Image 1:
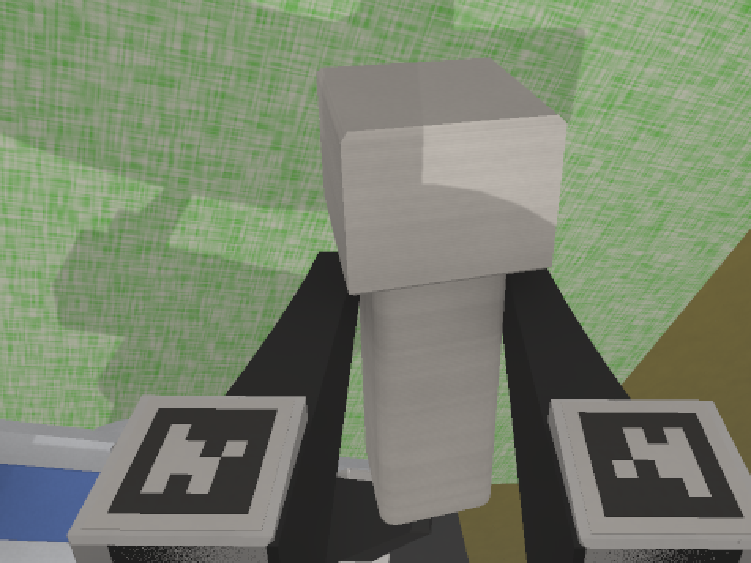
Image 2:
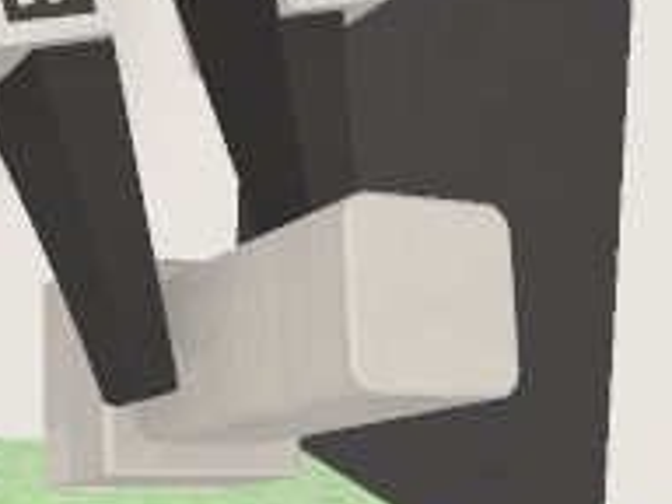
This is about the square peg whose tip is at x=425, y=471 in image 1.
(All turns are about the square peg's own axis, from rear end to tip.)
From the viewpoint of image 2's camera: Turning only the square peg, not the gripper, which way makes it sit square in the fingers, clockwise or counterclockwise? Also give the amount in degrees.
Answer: counterclockwise, 15°
